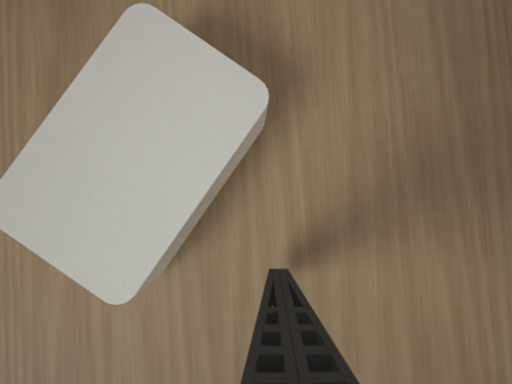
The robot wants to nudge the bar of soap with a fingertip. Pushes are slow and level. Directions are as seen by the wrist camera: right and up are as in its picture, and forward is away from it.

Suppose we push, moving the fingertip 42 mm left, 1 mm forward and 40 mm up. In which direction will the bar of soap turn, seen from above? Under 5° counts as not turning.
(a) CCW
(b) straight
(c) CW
b

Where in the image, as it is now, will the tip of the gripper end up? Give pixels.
(166, 174)

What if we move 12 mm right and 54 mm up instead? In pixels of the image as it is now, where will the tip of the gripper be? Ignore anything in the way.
(309, 135)

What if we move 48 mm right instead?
(406, 280)
